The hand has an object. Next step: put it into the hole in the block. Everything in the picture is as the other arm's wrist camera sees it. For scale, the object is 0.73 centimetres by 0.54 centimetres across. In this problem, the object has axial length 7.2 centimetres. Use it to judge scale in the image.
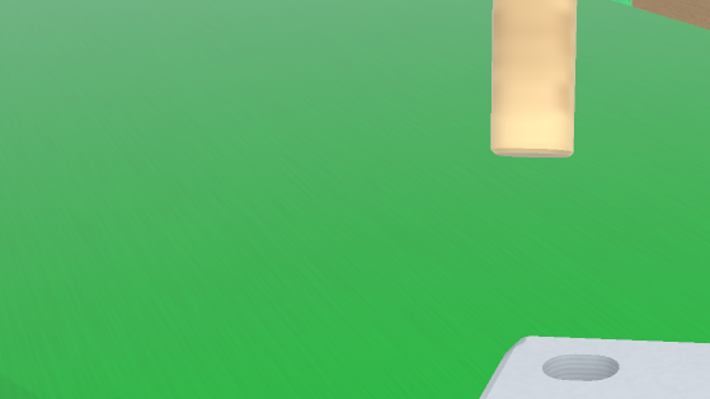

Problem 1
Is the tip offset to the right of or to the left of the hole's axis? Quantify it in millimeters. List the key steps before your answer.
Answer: Tip at (532, 155), hole at (580, 367)
Gap along the axis ≈ 20.5 mm
Pushed straight in, it lands at (545, 364)
Its miss has a component of 34.8 px to the left
Scale that way ≈ 10.33 px/mm
Offset = 34.8 / 10.33 = 3.4 mm
So: 3.4 mm left

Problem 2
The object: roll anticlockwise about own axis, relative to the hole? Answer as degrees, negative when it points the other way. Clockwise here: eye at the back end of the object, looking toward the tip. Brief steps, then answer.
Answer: Across its tip, its midline runs from (492, 154) to (572, 156)
Matched to the hole, that would run from (492, 154) to (572, 156)
So it's rolled about 0°
So: 0

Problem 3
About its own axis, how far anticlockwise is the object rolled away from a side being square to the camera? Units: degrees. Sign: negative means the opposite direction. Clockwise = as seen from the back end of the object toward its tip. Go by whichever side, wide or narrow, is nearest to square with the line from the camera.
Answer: -14

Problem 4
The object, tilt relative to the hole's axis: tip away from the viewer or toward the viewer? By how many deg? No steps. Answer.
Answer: 18° toward

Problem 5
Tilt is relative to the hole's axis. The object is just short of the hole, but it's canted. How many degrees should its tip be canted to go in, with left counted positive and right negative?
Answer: -4°

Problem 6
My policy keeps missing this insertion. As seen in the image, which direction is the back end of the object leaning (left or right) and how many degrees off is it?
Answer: Right, 4 degrees
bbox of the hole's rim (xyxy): [542, 354, 619, 380]
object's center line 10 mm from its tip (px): (534, 37)
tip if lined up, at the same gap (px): (570, 156)
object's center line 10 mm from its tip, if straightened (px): (524, 36)
